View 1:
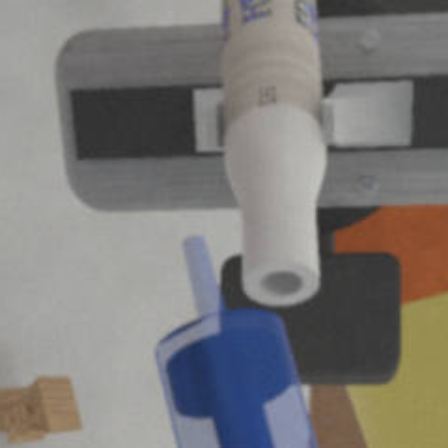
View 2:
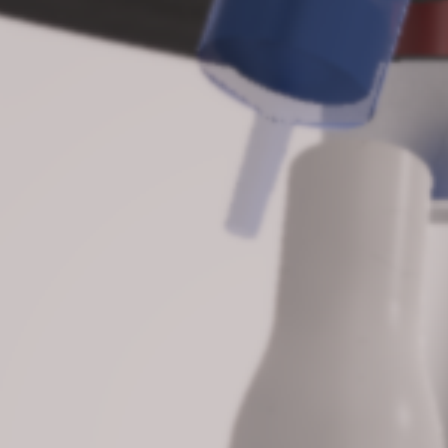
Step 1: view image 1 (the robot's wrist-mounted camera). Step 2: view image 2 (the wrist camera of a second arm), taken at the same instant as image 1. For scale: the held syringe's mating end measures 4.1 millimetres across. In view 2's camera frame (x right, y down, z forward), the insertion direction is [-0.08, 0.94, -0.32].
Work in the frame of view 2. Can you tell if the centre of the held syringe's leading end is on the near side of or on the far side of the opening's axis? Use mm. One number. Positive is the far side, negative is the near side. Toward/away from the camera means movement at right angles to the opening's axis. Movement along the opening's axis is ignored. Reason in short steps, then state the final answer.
Tip at (240, 232), opening at (359, 177)
Gap along the axis ≈ 2.7 mm
Pushed straight in, it lands at (237, 257)
Its miss has a component of 92.0 px to the far side
Scale that way ≈ 5.33 px/mm
Offset = 92.0 / 5.33 = 17.3 mm
Answer: +17.3
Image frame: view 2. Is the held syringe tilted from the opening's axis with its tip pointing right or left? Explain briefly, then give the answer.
Tip at (240, 232)
20 mm back along its center line: (297, 47)
If it were straight, that would be at (259, 58)
The difference has a component of 37.8 px right
At about 9.93 px/mm, that's 37.8 / 9.93 = 3.8 mm
Its back end leans asin(3.8 / 20) = 11° that way, so its tip points left
Answer: Left
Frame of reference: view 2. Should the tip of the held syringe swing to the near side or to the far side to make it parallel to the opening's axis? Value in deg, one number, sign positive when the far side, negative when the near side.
-10
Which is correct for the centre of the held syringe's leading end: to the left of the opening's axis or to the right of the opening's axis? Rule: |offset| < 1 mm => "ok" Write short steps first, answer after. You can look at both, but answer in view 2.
Tip at (240, 232), opening at (359, 177)
Gap along the axis ≈ 2.7 mm
Pushed straight in, it lands at (237, 257)
Its miss has a component of 113.4 px left
Scale that way ≈ 10.96 px/mm
Offset = 113.4 / 10.96 = 10.3 mm
Answer: Left
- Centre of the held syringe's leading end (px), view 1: (193, 241)
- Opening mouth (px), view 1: (281, 284)
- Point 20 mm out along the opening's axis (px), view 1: (286, 395)
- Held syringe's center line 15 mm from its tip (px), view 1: (217, 335)
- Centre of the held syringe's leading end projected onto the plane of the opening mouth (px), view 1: (193, 225)
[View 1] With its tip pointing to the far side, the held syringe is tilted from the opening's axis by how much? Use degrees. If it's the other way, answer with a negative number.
-8
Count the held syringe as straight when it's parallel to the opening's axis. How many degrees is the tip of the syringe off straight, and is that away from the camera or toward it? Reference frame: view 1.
8°, toward the camera
